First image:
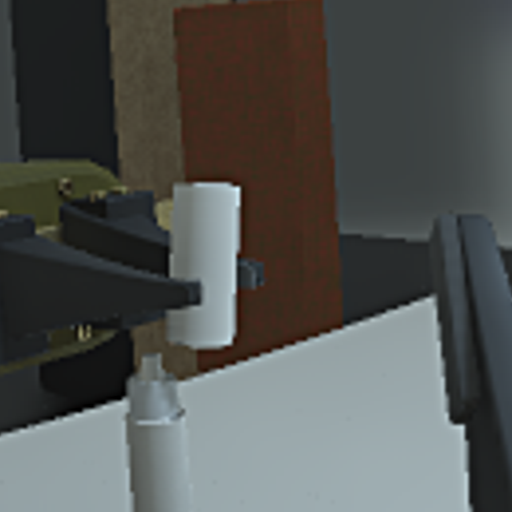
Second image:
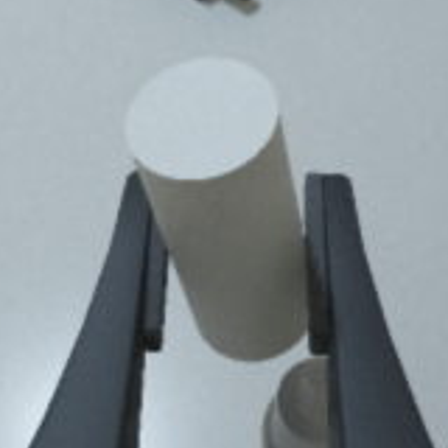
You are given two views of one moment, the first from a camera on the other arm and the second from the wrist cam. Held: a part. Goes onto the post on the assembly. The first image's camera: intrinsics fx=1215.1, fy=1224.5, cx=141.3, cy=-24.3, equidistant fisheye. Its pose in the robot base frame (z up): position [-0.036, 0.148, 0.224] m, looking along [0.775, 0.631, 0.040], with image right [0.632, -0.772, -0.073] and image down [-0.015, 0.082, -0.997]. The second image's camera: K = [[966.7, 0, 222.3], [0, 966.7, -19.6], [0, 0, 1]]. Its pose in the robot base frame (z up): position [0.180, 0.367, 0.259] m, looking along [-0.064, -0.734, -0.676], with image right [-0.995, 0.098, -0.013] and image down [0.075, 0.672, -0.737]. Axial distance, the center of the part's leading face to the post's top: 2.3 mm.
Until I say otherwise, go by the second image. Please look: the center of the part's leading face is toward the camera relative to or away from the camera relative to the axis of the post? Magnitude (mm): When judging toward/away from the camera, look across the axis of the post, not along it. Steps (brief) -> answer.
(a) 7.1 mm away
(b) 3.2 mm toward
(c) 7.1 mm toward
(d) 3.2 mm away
The second image: bottom at (254, 303), post at (323, 379)
The first image: bottom at (199, 341), post at (150, 355)
Let g be the gap along the axis, d the offset away from the second image's camera, and s the offset to the right in the second image
s ≈ -8.5 mm
In the second image it looks 6.8 mm out along the axis: 0.43 g + 0.9 d + 0.07 s = 6.8
In the first image it looks 2.1 mm out along the axis: 0.96 g - 0.21 d - 0.16 s = 2.1
Solving: g = 2.3 mm, d = 7.1 mm
Answer: a

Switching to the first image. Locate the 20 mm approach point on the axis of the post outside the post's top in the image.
(143, 267)

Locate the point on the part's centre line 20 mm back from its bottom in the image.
(203, 252)

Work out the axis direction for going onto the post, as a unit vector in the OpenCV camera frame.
[0.07, 1.00, -0.04]

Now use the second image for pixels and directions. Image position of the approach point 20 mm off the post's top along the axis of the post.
(335, 287)

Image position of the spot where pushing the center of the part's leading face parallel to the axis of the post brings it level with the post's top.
(254, 313)

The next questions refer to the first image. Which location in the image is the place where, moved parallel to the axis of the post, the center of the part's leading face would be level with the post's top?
(200, 351)

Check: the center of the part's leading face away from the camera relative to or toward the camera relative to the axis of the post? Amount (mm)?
0.2 mm toward

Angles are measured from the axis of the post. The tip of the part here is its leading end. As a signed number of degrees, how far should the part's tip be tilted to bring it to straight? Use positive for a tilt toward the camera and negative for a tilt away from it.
-6°

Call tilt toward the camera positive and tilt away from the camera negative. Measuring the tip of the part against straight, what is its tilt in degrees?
+6°
